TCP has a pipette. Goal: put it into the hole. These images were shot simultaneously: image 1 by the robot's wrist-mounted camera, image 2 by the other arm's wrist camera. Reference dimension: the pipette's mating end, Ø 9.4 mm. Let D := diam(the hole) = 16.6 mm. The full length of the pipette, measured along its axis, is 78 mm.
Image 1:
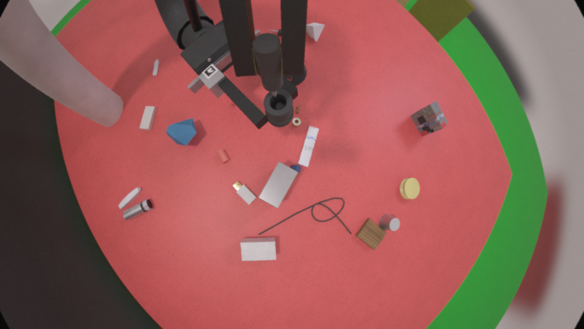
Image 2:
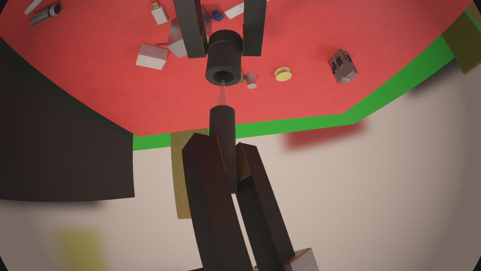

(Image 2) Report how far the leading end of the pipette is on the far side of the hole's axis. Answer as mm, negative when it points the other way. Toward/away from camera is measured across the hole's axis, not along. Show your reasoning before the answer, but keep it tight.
Image 2: tip at x=222, y=80, hole at x=223, y=77
Image 1: tip at x=274, y=95, hole at x=278, y=102
Let g be the gap along the axis, d the offset away from image 2's camera, and s the offset to the right in image 2
s ≈ 0.0 mm
In image 2 it looks 2.6 mm out along the axis: 0.81 g + 0.58 d = 2.6
In image 1 it looks 6.2 mm out along the axis: 0.35 g - 0.84 d + 0.42 s = 6.2
Solving: g = 6.5 mm, d = -4.7 mm
Final answer: -4.7

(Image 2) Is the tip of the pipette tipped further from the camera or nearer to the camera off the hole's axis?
further

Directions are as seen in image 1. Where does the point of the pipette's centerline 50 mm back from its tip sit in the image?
x=270, y=66

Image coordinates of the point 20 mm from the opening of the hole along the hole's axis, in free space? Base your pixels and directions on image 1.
x=276, y=94

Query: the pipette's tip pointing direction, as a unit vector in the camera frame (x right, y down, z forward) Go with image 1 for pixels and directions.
[-0.01, 0.10, 0.99]

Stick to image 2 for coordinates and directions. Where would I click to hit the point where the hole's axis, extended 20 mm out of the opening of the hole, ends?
x=221, y=99

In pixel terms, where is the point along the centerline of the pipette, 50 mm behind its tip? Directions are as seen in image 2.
x=222, y=147

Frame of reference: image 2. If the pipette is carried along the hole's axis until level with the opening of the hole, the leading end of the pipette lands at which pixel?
x=223, y=73

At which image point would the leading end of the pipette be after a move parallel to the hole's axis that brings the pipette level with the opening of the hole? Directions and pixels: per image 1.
x=275, y=98
